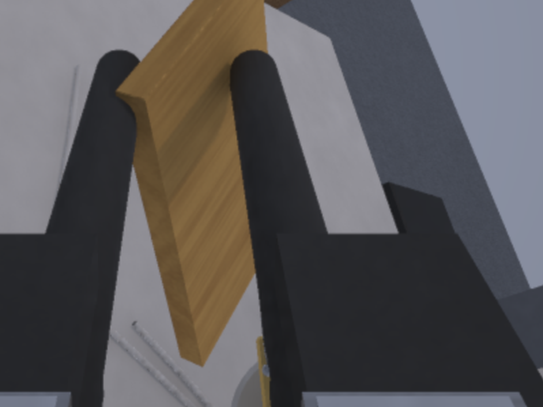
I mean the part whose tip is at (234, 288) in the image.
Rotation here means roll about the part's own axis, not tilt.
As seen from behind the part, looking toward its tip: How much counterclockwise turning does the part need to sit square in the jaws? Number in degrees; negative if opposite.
+29

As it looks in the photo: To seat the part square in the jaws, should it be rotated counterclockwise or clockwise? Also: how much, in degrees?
29° counterclockwise

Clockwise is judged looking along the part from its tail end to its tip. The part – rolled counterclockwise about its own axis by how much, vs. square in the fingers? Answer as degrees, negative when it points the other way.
-29

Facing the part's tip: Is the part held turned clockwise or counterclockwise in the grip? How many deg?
29° counterclockwise
